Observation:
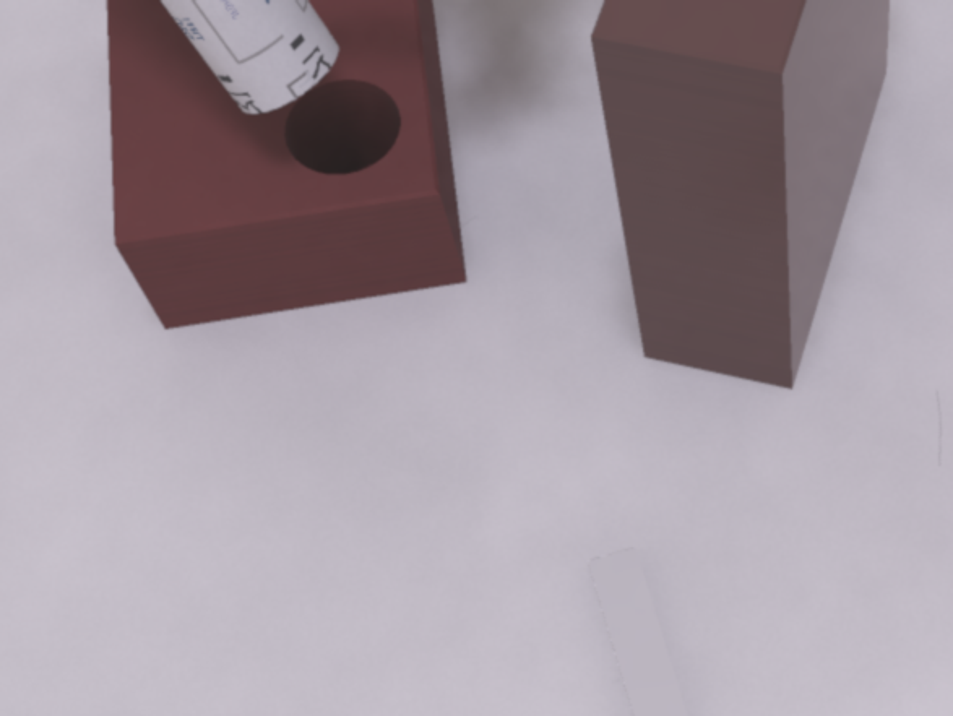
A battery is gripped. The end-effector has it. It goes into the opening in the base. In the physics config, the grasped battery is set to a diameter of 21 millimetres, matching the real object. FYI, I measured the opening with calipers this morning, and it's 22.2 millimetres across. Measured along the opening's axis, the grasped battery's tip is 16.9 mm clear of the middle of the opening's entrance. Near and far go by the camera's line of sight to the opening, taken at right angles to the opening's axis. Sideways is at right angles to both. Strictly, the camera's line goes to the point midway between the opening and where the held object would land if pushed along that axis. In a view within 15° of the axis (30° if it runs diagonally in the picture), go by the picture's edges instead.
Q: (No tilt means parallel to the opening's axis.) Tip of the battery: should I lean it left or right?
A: Left.
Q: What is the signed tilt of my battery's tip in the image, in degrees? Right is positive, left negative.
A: 14°
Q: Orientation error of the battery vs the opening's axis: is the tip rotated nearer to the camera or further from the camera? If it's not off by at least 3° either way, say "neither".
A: Nearer
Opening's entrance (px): (342, 126)
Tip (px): (289, 77)
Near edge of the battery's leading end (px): (291, 102)
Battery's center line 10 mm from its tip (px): (257, 31)
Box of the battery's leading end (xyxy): [240, 40, 339, 115]
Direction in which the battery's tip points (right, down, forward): [0.41, 0.63, 0.65]
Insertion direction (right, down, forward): [0.03, 0.41, 0.91]
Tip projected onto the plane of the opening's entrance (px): (312, 135)
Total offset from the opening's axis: 6 mm
